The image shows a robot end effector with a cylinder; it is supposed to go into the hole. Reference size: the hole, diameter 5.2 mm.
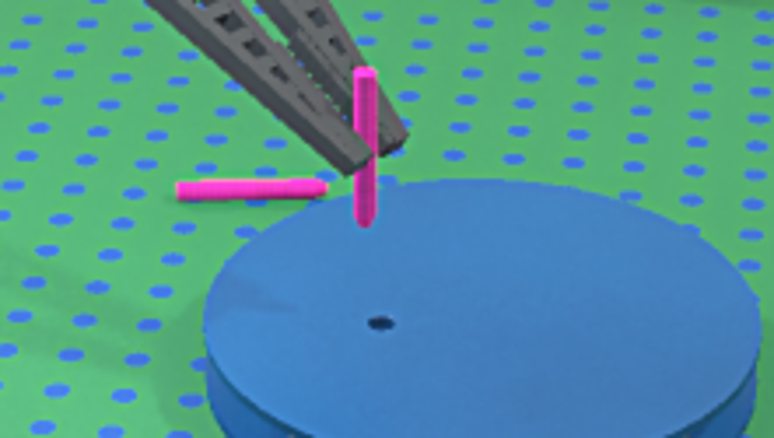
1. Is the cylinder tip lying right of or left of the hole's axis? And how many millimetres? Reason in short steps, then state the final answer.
Tip at [364, 225], hole at [381, 323]
Gap along the axis ≈ 19.8 mm
Pushed straight in, it lands at [364, 316]
Its miss has a component of 16.4 px left
Scale that way ≈ 5.25 px/mm
Offset = 16.4 / 5.25 = 3.1 mm
Answer: 3.1 mm left

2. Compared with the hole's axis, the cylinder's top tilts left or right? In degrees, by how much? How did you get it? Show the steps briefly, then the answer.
Tip at [364, 225]
30 mm back along its center line: [364, 81]
If it were straight, that would be at [364, 81]
The difference has a component of 0.0 px left
At about 5.5 px/mm, that's 0.0 / 5.5 = 0.0 mm
Its top leans asin(0.0 / 30) = 0° that way
Answer: 0 deg
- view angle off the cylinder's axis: 60 deg
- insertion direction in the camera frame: [-0.02, 0.81, 0.58]
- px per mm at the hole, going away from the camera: 2.7
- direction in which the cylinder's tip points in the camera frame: [-0.02, 0.81, 0.58]
